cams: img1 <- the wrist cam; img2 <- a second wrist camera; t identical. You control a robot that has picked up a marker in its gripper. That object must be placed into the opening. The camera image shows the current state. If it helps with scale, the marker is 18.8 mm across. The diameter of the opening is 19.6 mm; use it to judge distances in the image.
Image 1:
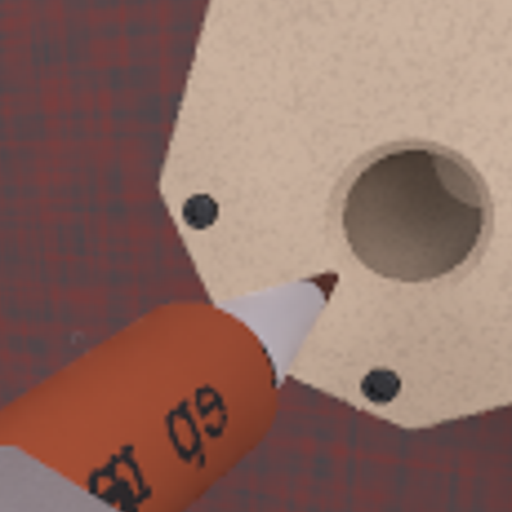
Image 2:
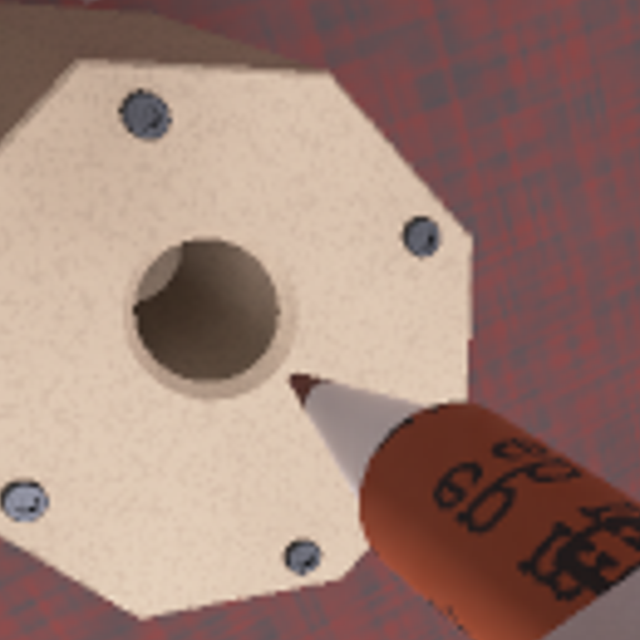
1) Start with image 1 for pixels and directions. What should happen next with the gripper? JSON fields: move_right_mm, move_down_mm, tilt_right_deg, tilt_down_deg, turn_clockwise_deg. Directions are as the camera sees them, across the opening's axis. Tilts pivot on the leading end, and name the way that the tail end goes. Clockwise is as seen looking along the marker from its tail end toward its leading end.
{"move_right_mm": 0.0, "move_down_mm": 0.3, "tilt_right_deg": 0, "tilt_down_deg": 0, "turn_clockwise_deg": 0}
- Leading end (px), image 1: [331, 278]
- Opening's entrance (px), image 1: [405, 221]
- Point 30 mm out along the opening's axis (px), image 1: [324, 285]
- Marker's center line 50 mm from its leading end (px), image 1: [138, 428]
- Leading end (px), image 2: [296, 380]
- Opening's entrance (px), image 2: [214, 316]
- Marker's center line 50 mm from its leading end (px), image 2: [510, 540]
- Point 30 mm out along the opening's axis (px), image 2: [303, 383]
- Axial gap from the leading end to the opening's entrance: 27.8 mm
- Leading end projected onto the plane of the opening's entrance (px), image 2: [214, 318]
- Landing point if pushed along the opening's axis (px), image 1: [406, 219]
